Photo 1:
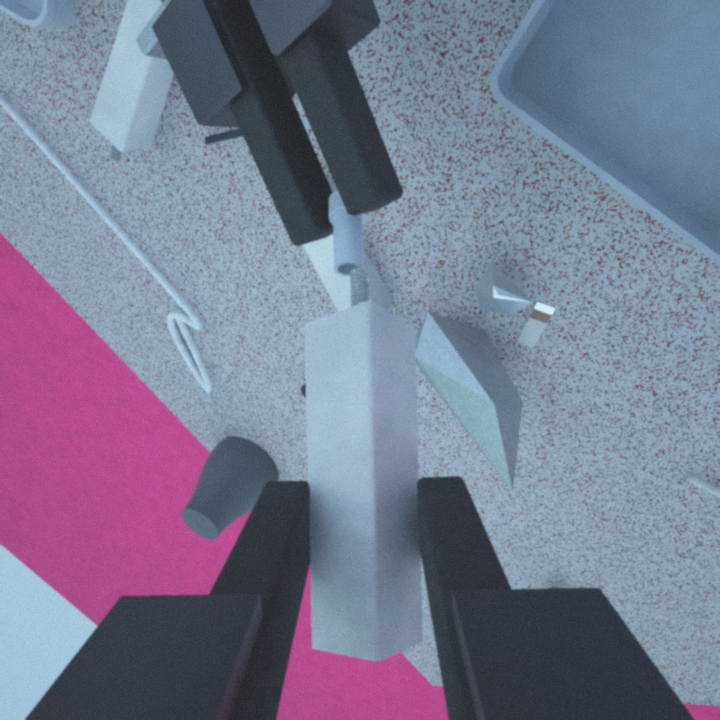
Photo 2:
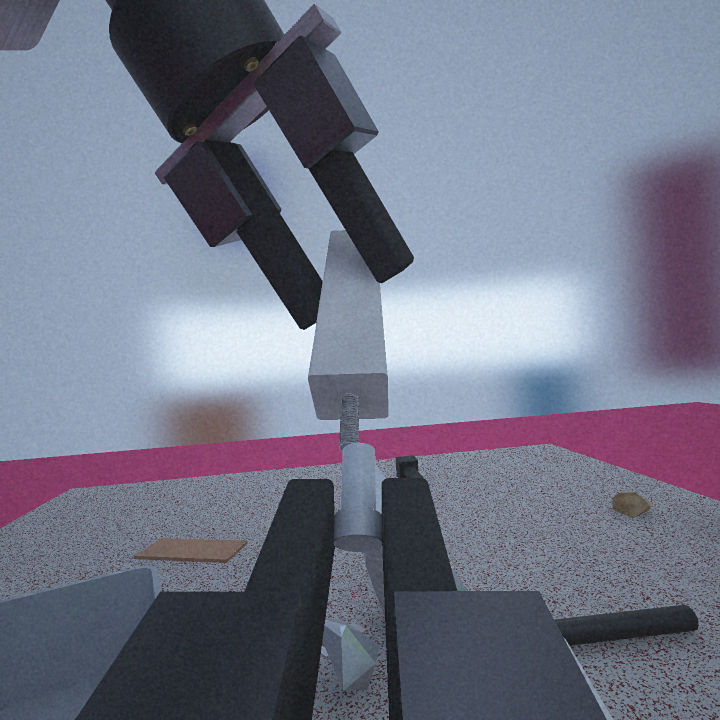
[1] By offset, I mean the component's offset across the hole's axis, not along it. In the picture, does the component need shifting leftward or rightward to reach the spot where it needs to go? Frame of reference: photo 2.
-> It needs shifting rightward.

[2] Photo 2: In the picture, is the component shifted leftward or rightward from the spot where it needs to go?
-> It's shifted leftward.

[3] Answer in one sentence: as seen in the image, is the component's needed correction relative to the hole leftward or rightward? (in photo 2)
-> Its needed correction is rightward.

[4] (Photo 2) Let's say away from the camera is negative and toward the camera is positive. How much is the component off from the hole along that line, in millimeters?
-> -1.6 mm

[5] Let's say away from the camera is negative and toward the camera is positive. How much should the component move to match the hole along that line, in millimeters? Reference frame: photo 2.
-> +1.6 mm

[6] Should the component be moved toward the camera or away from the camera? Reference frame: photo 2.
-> toward the camera
